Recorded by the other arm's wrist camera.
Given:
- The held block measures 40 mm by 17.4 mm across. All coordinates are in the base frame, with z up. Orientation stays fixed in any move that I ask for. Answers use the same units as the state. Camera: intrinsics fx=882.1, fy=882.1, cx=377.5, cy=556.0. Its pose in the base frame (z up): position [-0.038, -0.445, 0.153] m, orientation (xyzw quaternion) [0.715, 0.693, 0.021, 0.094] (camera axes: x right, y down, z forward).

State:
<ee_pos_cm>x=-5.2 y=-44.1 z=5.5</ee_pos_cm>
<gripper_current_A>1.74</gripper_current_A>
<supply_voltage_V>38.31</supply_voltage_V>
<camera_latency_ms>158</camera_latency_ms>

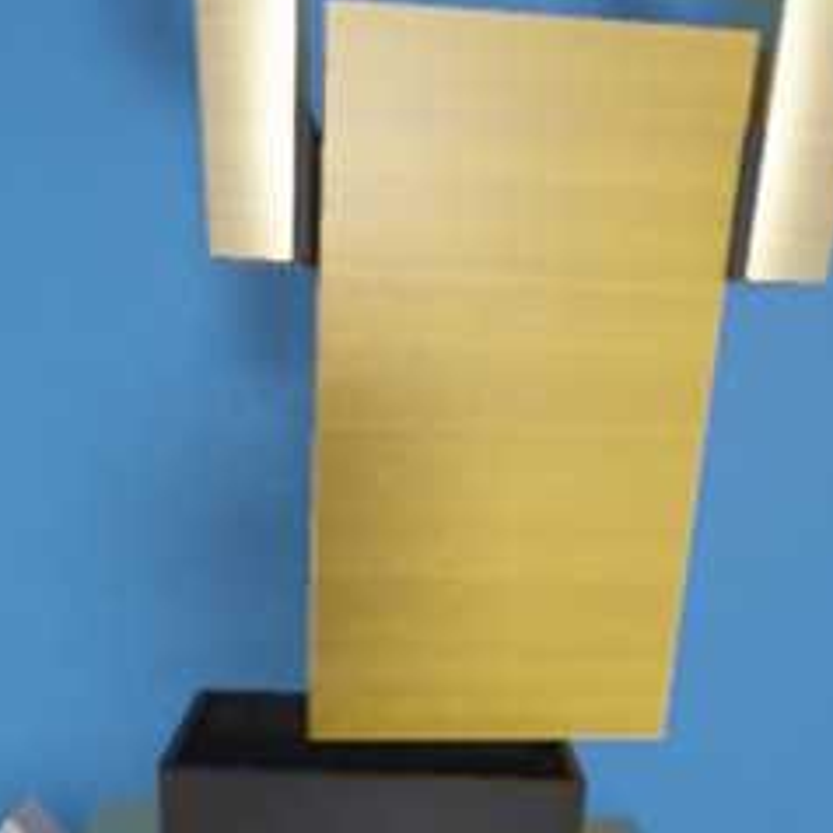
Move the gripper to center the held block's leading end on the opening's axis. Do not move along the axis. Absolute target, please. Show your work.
Now at x=-5.2 y=-44.1 z=5.5
Move by x=0.0 y=-1.1 z=0.9
x: -5.2 + 0.0 = -5.2
y: -44.1 - 1.1 = -45.2
z: 5.5 + 0.9 = 6.4
=> x=-5.2 y=-45.2 z=6.4
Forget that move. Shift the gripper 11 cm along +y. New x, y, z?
x=-5.2 y=-33.1 z=5.5
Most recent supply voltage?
38.31 V
